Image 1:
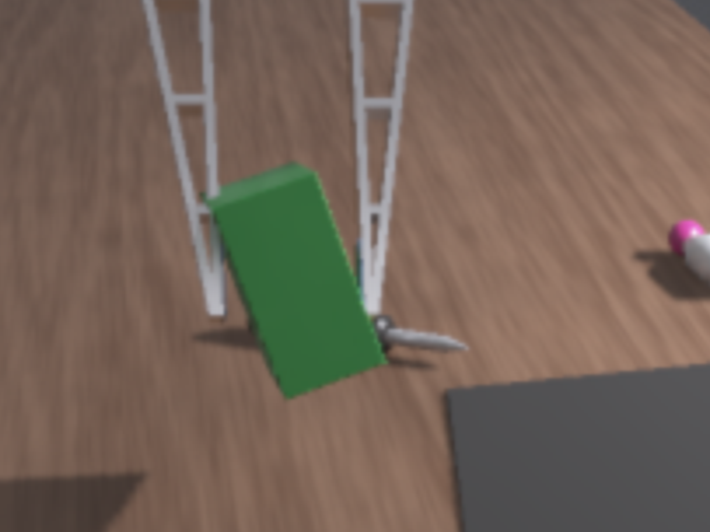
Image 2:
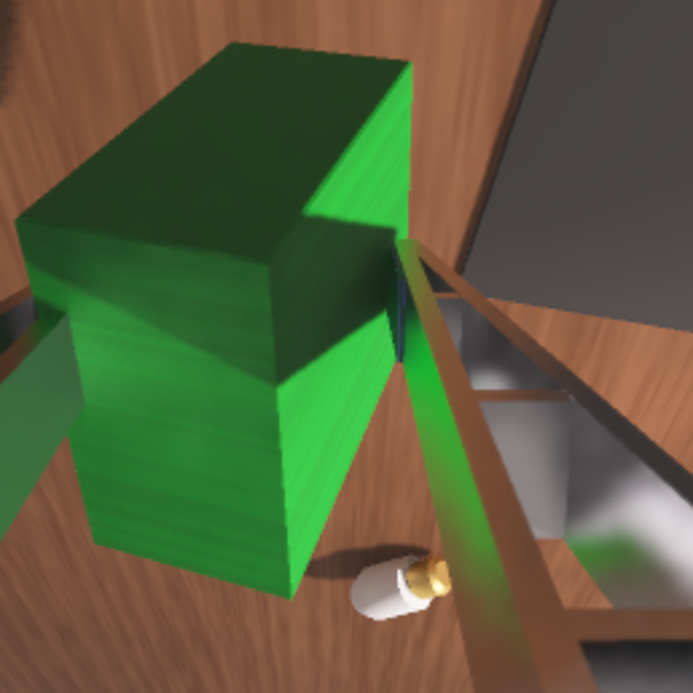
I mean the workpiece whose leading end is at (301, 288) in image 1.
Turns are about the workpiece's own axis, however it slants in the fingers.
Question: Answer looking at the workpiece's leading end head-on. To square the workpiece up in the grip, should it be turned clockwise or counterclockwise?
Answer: clockwise
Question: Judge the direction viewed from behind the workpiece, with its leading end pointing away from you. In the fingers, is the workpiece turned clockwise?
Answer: yes
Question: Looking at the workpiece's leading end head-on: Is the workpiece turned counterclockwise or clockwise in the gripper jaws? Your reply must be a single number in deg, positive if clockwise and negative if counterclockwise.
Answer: -19.1
